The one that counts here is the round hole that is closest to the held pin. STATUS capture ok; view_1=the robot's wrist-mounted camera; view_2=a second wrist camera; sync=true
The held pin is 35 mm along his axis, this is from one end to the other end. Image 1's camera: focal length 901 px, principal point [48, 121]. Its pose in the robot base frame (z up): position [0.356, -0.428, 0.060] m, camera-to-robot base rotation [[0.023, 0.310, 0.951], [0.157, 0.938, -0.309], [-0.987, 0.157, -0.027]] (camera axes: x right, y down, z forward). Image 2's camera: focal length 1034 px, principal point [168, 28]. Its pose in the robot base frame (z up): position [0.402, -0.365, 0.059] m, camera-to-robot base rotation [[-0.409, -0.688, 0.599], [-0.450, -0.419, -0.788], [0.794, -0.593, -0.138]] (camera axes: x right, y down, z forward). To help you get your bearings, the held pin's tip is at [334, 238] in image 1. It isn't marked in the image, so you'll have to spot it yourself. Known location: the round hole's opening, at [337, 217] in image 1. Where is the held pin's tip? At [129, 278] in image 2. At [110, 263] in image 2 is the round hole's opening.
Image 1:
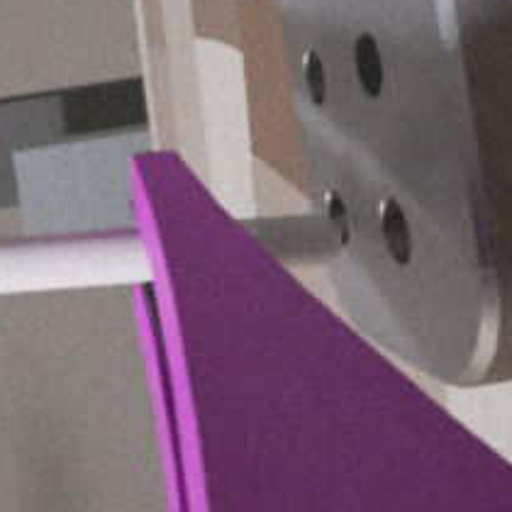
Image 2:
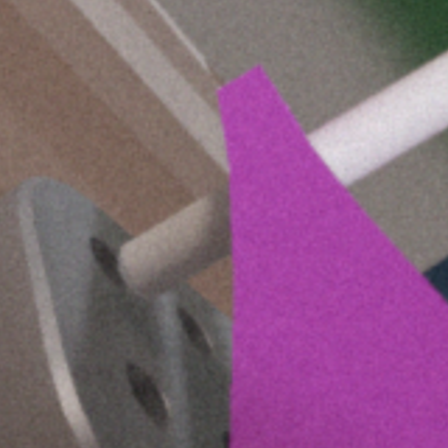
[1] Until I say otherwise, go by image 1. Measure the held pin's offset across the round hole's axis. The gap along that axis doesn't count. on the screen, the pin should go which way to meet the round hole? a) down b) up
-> b
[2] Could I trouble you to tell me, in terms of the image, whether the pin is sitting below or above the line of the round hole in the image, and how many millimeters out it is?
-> Below, 2.0 mm
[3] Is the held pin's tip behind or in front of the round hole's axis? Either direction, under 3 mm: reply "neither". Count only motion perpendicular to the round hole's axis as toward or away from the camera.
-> In front
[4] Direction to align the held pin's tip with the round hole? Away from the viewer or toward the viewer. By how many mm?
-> Away, 3.9 mm
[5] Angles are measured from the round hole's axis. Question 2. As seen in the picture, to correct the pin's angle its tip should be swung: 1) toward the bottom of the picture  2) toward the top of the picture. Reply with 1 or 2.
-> 2
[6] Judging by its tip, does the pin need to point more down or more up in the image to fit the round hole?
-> up
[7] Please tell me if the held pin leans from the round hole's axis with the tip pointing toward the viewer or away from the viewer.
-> Away
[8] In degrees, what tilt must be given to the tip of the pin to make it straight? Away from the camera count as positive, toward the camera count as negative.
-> -2°
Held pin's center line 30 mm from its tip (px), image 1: [17, 263]
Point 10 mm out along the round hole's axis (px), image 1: [237, 233]
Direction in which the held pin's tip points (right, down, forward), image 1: [1.00, -0.07, 0.05]
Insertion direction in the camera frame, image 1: [0.99, -0.16, 0.03]
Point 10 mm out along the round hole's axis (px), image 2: [201, 197]
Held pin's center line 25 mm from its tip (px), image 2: [390, 122]
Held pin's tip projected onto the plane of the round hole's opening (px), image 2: [111, 290]
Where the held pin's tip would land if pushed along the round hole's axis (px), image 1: [354, 235]
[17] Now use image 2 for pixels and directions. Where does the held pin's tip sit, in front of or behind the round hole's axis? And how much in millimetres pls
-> In front, 3.9 mm
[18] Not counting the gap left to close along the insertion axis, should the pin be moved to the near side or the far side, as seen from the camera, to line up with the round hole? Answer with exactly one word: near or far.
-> far
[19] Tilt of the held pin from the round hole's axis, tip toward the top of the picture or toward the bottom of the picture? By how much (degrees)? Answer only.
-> Up, 4°
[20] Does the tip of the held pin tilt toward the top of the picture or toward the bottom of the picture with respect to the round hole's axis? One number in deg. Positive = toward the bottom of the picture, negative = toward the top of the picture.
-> -4
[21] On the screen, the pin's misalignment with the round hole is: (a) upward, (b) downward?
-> (b) downward
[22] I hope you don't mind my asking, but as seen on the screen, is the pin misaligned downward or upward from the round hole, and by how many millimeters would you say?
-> Downward, 1.9 mm
